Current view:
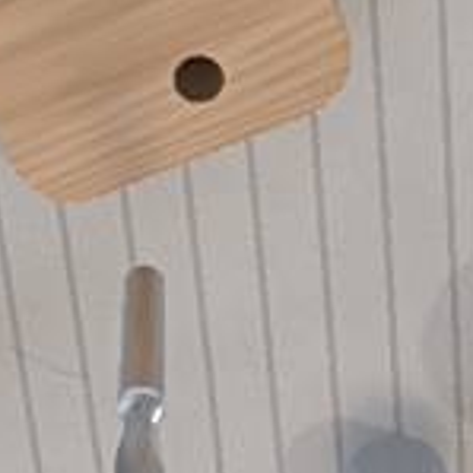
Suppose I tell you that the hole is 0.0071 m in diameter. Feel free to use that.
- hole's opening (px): x=198, y=79
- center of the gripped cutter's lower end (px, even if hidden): x=144, y=281
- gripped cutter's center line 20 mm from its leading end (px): x=142, y=363
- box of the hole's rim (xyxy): [172, 55, 224, 103]
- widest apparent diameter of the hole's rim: 52 px
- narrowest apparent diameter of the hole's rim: 48 px
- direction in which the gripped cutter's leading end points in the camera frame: [0.00, -0.35, 0.94]
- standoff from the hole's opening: 9 mm
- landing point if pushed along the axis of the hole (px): x=145, y=249
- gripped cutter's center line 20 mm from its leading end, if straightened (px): x=142, y=363
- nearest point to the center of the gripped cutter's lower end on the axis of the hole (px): x=200, y=105
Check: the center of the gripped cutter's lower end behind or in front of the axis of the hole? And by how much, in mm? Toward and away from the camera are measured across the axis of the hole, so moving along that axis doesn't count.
26 mm behind
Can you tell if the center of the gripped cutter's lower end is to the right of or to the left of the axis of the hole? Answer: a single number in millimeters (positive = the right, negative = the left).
-8
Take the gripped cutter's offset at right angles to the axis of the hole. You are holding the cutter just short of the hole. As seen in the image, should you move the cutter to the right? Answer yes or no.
Yes
